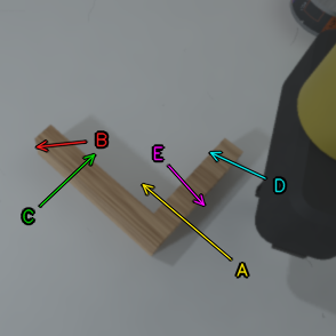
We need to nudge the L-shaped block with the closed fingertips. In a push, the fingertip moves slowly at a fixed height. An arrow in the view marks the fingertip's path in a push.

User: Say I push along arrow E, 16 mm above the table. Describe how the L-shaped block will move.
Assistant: It slides, and turns clockwise by about 20° (seen from above).
